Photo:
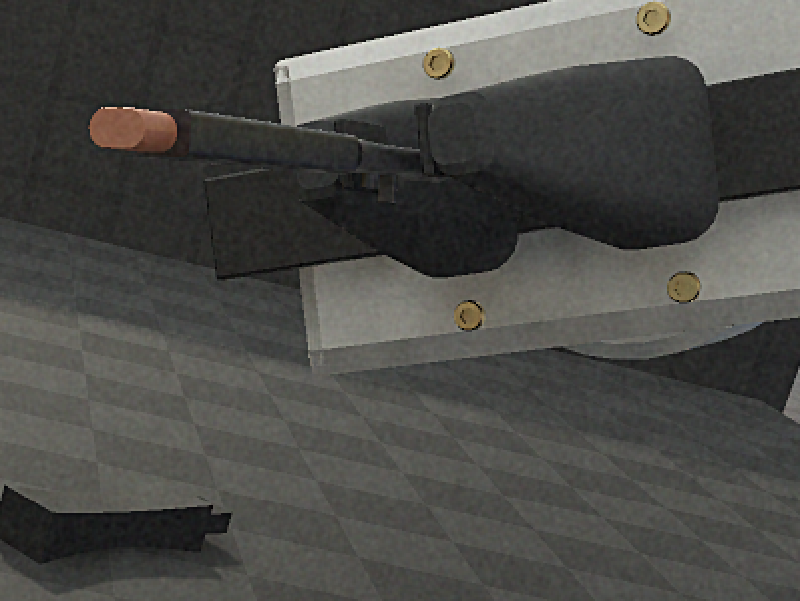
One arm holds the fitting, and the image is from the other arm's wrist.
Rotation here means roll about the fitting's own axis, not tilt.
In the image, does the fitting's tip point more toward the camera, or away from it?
Toward
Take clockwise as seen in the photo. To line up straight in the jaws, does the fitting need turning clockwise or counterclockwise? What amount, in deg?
Counterclockwise, 12°
